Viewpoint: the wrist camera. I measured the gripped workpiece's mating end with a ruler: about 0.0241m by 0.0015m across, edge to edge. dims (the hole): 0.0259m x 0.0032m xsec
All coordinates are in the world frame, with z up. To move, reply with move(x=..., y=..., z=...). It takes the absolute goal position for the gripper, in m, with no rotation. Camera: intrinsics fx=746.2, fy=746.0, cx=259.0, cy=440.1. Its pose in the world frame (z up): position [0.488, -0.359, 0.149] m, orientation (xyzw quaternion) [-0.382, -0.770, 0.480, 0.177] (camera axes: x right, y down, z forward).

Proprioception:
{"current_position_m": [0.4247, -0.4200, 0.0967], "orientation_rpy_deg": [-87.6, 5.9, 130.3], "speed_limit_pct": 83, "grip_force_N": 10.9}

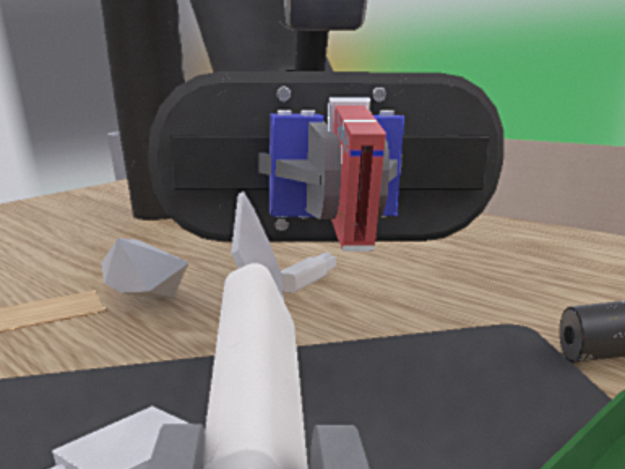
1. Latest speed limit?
83%
